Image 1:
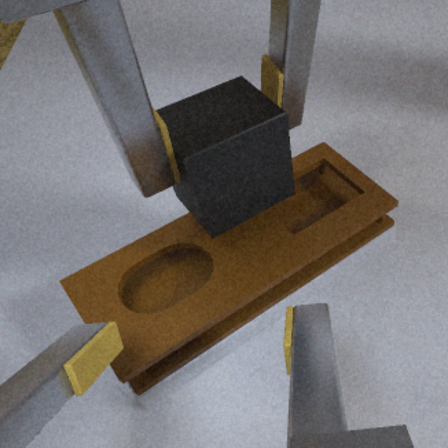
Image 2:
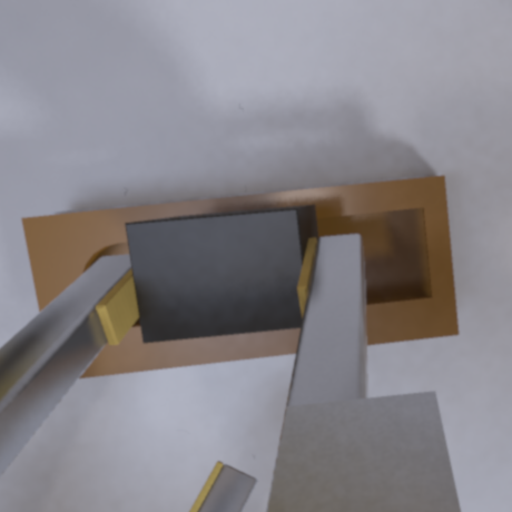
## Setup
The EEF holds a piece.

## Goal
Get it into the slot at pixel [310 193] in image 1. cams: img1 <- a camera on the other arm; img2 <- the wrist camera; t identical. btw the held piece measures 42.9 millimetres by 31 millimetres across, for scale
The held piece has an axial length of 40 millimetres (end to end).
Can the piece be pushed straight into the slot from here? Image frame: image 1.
Not yet. Move the piece 34.7 mm to the right and 11.7 mm further from the camera. Then slide it straight in.
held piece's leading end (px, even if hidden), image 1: [236, 196]
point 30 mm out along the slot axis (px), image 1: [306, 141]
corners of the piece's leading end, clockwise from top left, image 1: [178, 198], [257, 159], [293, 194], [213, 238]
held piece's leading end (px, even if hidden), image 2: [255, 256]
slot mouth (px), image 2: [366, 259]
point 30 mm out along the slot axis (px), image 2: [364, 272]
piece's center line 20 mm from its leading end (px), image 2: [239, 265]
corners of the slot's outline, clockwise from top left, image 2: [298, 220], [423, 207], [432, 297], [309, 311]
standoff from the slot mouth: 14.7 mm
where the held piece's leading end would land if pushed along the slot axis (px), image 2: [264, 251]
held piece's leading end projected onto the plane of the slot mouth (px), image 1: [242, 219]
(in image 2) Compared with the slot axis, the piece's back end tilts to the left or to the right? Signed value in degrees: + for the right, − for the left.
0
